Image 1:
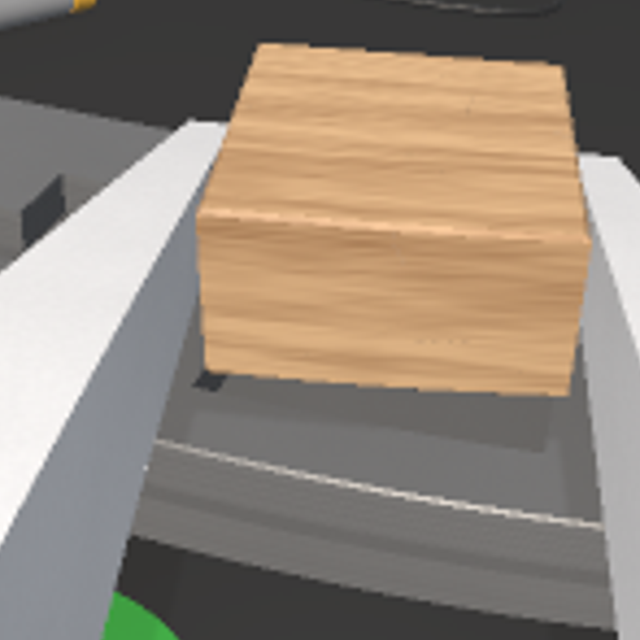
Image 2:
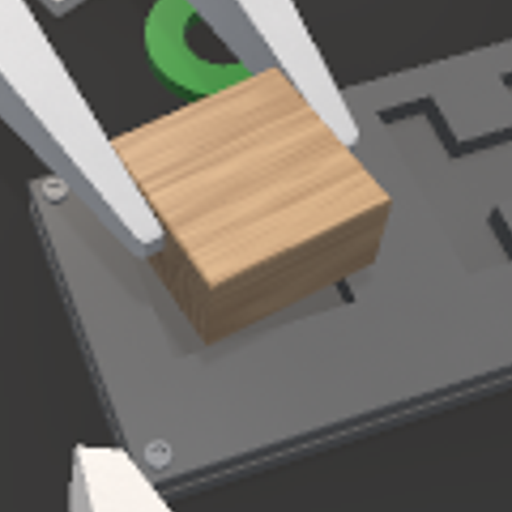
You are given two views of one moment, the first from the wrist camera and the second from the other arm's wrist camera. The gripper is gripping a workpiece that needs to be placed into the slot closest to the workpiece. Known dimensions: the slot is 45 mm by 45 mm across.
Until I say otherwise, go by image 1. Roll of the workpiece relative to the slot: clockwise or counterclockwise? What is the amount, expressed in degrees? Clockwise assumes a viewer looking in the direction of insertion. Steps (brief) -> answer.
Across its lower end, its midline runs from (239, 269) to (550, 291)
Matched to the slot, that would run from (246, 254) to (550, 307)
So it's rolled about 10° counterclockwise
Answer: 10° counterclockwise
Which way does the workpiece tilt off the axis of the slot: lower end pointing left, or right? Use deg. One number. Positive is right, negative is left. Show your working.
Lower end at (394, 282)
20 mm back along its center line: (401, 158)
If it were straight, that would be at (404, 152)
The difference has a component of 2.4 px left
At about 7.73 px/mm, that's 2.4 / 7.73 = 0.3 mm
Its top leans asin(0.3 / 20) = 1° that way, so its lower end points right
Answer: 1
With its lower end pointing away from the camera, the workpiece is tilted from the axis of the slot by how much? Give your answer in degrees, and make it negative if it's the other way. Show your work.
Lower end at (394, 282)
20 mm back along its center line: (401, 158)
If it were straight, that would be at (404, 152)
The difference has a component of 6.0 px towards the camera
At about 3.36 px/mm, that's 6.0 / 3.36 = 1.8 mm
Its top leans asin(1.8 / 20) = 5° that way, so its lower end points away from the camera
Answer: 5
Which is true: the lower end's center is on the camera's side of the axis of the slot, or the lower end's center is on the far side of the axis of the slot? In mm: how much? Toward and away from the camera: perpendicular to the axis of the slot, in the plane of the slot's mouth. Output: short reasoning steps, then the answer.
Image 1: lower end at (394, 282), slot at (400, 326)
Image 2: lower end at (238, 234), slot at (229, 249)
Let g be the gap along the axis, d the offset away from image 1's camera, and s the offset to the right in image 1
s ≈ -1.3 mm
In image 1 it looks 6.0 mm out along the axis: 0.83 g + 0.56 d = 6.0
In image 2 it looks 3.6 mm out along the axis: 0.5 g - 0.65 d - 0.57 s = 3.6
Solving: g = 6.7 mm, d = 0.8 mm
Answer: 0.8 mm to the far side
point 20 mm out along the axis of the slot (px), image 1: (410, 201)
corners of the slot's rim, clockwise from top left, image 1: (292, 225), (573, 271), (544, 453), (192, 386)
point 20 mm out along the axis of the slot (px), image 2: (237, 204)
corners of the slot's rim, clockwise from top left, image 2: (108, 199), (279, 148), (356, 301), (174, 359)
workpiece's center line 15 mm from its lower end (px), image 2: (243, 195)
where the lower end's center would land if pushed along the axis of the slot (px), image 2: (235, 249)
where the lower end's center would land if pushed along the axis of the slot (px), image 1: (392, 322)
